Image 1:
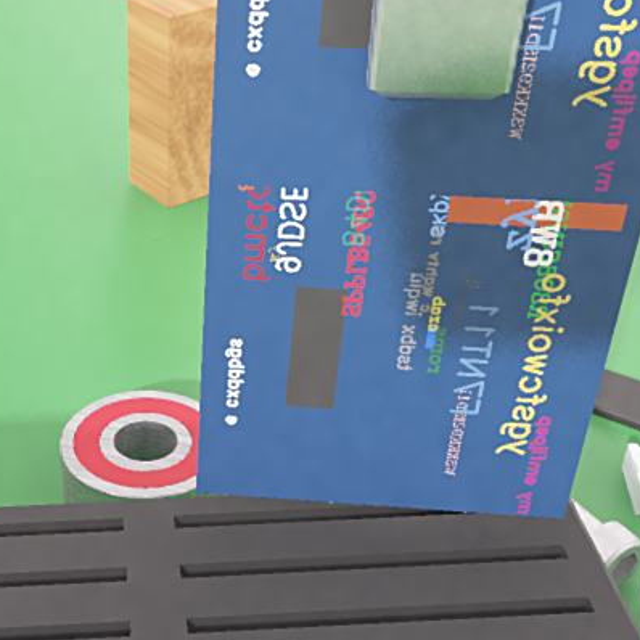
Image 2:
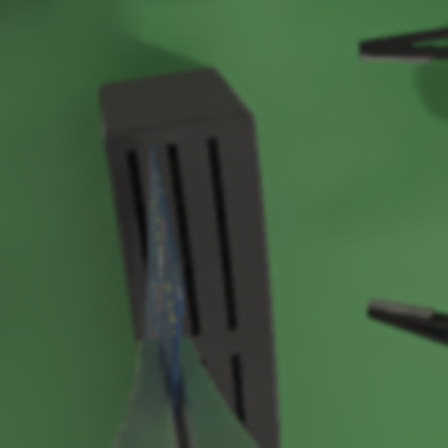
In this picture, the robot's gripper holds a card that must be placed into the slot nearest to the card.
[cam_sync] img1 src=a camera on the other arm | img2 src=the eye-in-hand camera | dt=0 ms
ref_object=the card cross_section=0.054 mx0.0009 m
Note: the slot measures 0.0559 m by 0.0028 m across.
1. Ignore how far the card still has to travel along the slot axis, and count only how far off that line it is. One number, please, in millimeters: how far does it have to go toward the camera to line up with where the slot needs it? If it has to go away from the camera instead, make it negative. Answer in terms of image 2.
-2.2 mm
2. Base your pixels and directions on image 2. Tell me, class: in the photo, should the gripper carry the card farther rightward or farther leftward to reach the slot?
It should carry it farther leftward.
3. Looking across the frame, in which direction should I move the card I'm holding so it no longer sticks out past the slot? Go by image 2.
To the left.
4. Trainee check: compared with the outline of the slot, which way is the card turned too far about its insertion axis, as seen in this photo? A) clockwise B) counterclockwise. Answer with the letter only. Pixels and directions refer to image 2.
A
